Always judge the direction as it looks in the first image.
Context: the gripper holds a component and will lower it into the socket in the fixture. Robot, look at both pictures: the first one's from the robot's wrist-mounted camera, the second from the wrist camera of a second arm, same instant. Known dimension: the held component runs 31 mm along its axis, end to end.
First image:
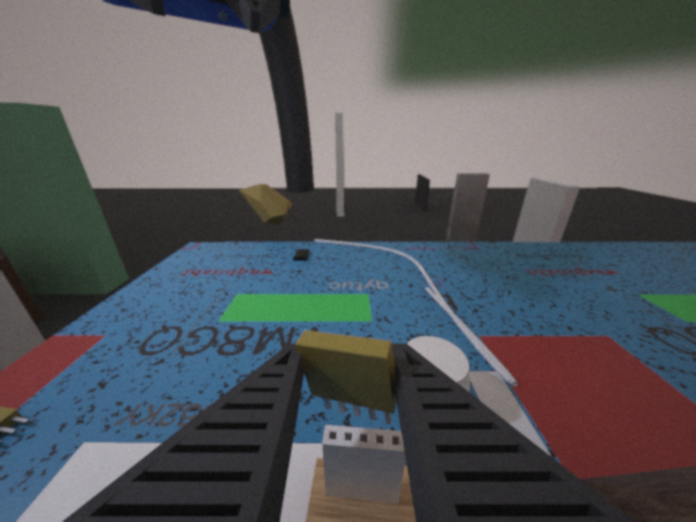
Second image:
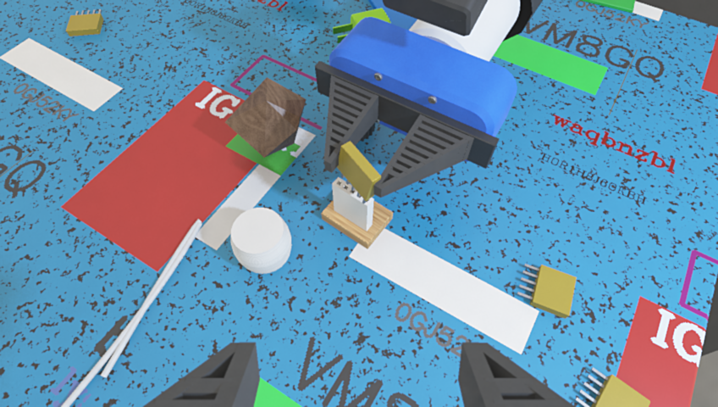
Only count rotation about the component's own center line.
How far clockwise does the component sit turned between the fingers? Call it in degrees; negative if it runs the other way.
+20
